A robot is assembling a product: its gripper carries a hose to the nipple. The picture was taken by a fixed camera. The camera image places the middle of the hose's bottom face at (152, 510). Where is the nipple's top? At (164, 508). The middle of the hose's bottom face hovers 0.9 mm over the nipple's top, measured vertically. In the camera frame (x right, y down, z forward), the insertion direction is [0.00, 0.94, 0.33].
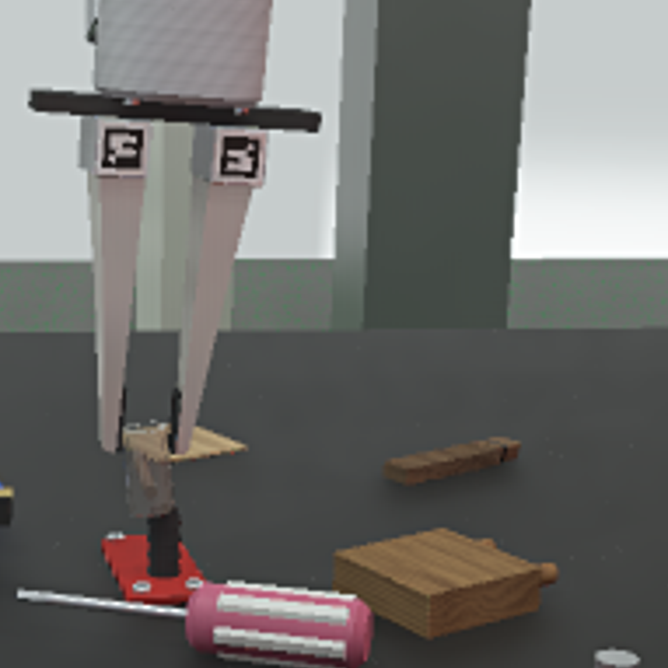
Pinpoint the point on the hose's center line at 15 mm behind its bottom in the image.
(147, 467)

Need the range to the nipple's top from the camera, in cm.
55.7 cm

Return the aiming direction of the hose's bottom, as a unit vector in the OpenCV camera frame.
[0.10, 0.95, 0.29]

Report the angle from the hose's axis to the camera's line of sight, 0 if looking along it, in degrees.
74

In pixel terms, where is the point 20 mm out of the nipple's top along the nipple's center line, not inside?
(164, 451)

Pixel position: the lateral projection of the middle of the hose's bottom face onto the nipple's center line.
(164, 505)

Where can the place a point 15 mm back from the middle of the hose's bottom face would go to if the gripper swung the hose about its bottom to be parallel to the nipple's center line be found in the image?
(152, 467)

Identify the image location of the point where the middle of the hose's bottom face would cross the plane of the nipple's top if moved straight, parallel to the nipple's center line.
(152, 513)

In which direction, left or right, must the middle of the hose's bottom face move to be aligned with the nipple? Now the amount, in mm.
4.0 mm right

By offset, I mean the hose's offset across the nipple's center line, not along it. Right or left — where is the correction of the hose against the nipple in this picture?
Right

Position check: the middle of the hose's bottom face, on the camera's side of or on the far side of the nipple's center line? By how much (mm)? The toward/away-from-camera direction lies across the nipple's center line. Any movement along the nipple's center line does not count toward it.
Can't tell exactly from this view: somewhere between 12.0 mm to the camera's side and 5.0 mm to the far side. A closer look or another angle would help.

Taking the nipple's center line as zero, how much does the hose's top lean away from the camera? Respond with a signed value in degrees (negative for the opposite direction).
2

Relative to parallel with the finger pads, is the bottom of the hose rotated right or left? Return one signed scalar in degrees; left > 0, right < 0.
-10
